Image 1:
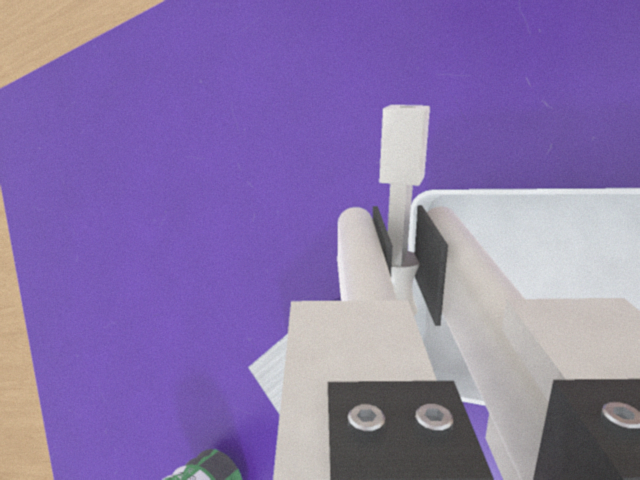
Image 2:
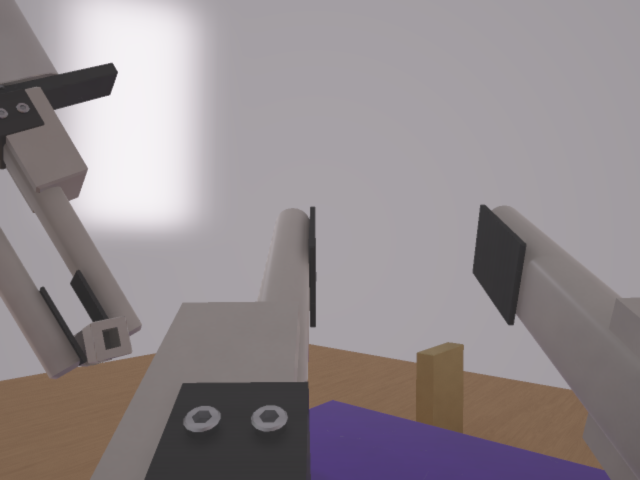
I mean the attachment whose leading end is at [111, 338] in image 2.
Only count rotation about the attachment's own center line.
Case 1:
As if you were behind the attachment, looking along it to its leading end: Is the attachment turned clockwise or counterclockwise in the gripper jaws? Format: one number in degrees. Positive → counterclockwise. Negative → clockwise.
18
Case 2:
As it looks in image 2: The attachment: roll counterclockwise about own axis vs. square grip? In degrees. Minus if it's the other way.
-18
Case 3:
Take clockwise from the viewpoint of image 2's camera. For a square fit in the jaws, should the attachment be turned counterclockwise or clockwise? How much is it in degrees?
18° counterclockwise
